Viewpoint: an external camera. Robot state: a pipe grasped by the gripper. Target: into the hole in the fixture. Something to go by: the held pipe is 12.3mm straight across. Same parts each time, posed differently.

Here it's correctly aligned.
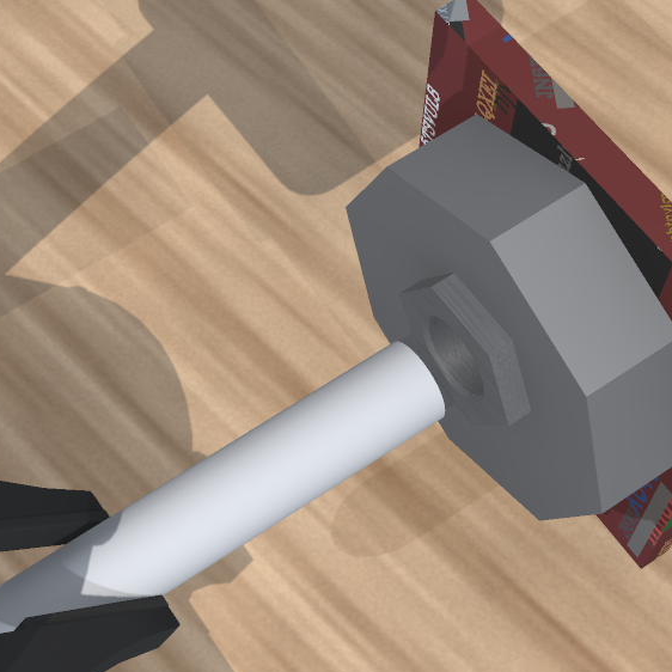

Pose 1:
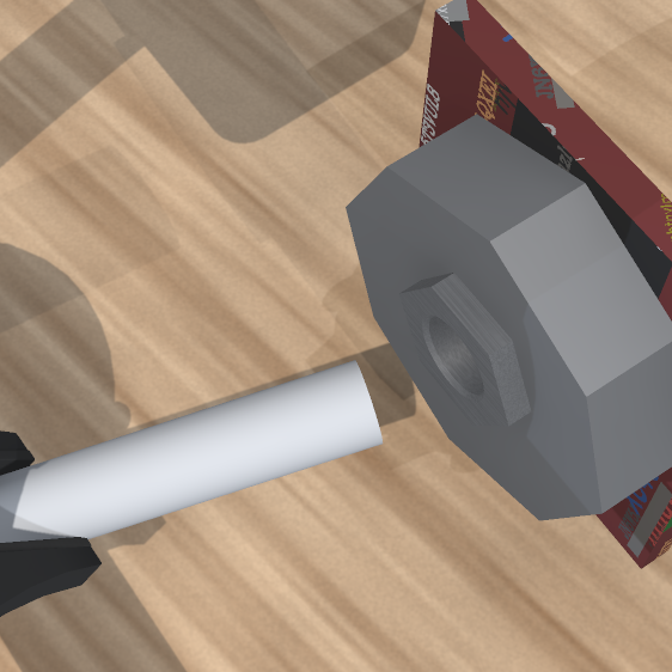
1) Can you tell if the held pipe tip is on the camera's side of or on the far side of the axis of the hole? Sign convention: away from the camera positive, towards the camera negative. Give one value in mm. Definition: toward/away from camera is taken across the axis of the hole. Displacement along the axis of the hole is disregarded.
5.6
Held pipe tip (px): [368, 401]
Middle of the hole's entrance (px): [452, 358]
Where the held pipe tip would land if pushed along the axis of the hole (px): [436, 359]

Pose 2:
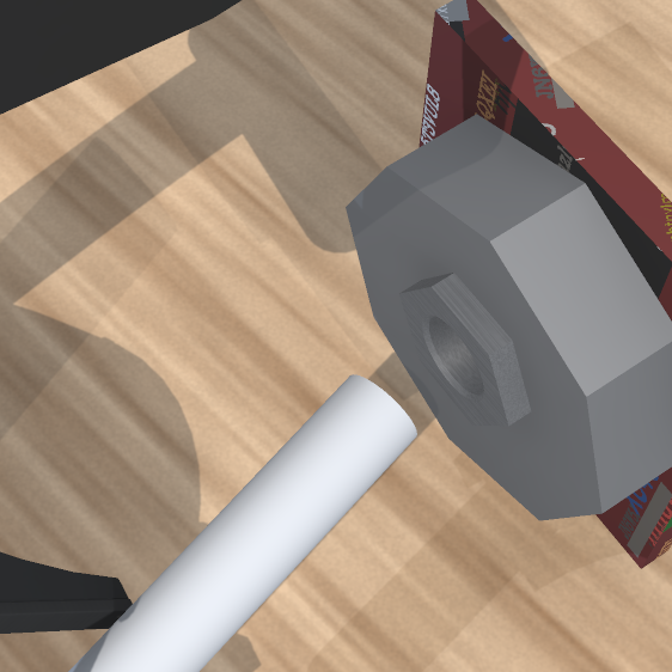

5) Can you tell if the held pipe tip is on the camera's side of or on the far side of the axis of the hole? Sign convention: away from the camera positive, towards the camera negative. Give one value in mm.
1.4

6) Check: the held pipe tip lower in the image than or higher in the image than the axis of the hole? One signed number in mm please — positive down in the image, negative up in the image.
0.5
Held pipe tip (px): [382, 406]
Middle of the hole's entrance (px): [452, 358]
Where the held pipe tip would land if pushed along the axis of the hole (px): [451, 363]

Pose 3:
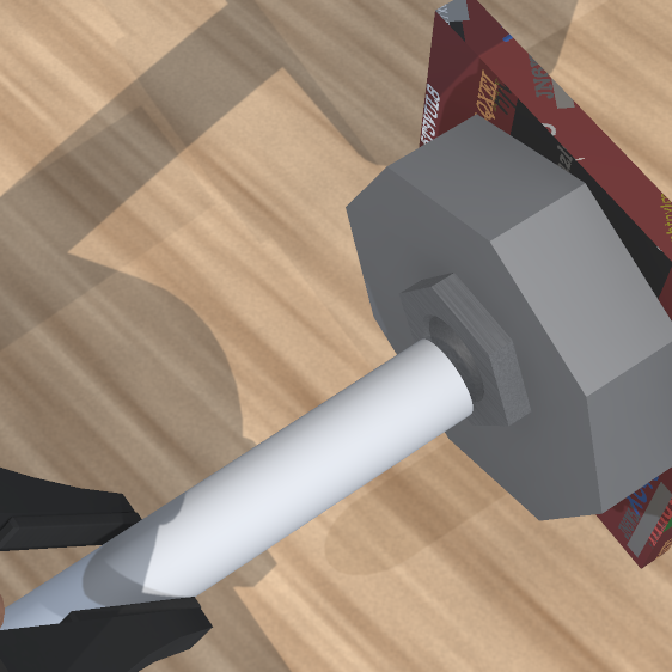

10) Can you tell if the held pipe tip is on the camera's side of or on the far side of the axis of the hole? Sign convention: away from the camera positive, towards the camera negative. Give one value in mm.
-0.6

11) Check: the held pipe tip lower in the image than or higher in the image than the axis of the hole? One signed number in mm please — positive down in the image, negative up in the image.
1.6
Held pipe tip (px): [445, 377]
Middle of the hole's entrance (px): [452, 358]
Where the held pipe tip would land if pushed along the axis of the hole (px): [460, 367]

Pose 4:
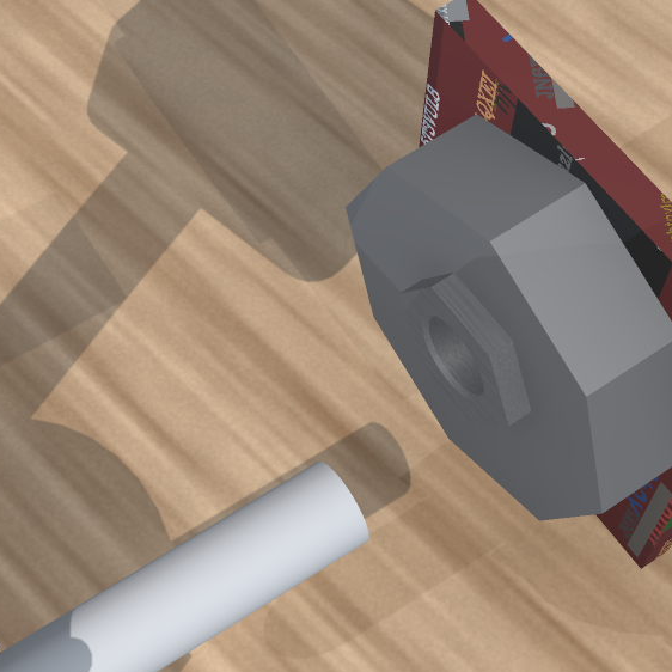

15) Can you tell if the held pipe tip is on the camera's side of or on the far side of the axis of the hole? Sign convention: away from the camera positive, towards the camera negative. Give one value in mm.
-2.6

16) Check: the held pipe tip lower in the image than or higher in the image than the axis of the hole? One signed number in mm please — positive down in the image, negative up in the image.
8.3
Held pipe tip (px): [342, 501]
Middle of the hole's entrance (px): [452, 358]
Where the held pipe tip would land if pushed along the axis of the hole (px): [491, 406]

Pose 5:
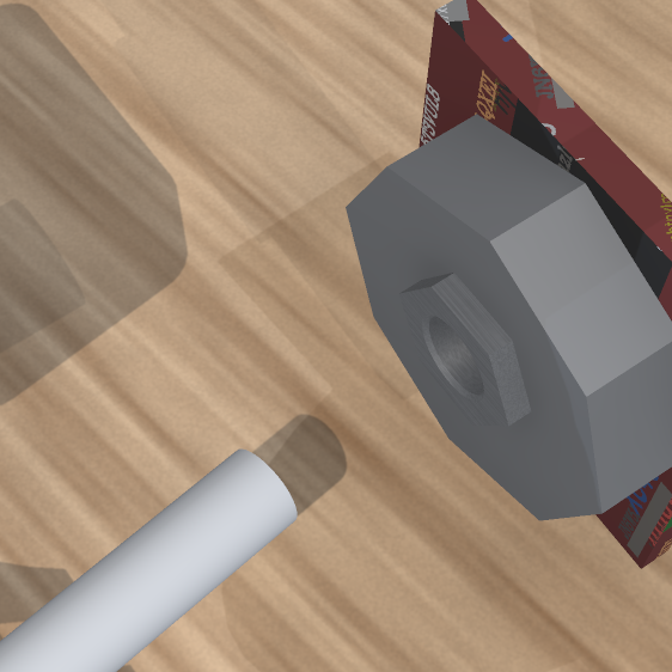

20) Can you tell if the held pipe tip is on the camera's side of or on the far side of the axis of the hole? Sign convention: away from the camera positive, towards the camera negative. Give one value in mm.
3.1

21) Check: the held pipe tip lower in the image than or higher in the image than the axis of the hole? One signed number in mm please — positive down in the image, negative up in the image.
1.2
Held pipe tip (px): [265, 485]
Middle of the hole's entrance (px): [452, 358]
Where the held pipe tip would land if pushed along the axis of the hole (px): [450, 369]

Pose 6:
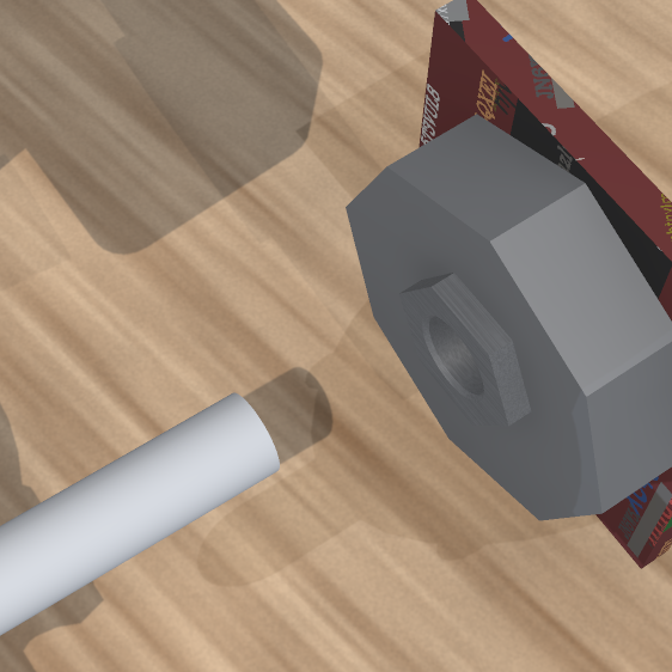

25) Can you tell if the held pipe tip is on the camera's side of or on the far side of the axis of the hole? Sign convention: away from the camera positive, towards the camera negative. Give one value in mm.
4.4

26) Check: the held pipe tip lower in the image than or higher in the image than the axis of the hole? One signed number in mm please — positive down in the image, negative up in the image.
-5.7
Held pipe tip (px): [254, 432]
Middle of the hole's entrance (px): [452, 358]
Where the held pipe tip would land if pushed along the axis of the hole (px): [421, 329]

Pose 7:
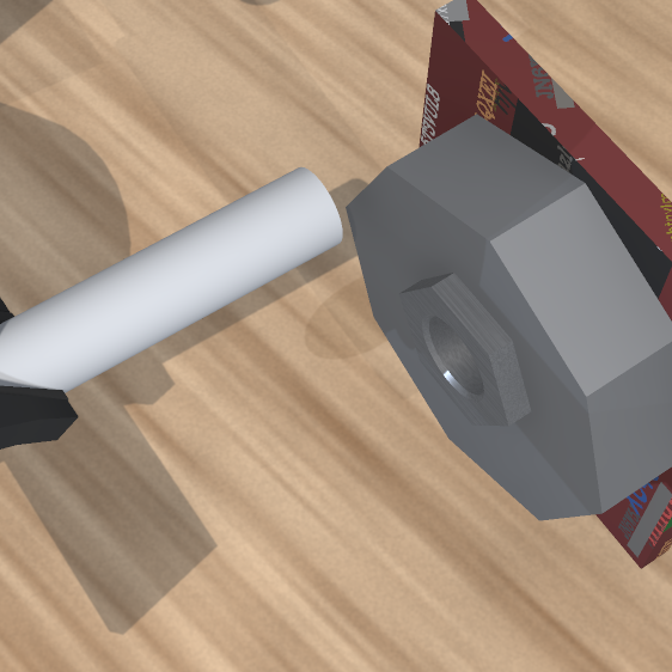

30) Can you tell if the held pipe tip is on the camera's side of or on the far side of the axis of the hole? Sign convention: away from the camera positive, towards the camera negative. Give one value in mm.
8.3

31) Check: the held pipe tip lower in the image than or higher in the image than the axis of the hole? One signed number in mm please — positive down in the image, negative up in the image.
-27.9
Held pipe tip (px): [318, 206]
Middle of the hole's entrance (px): [452, 358]
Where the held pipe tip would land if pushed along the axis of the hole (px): [331, 198]
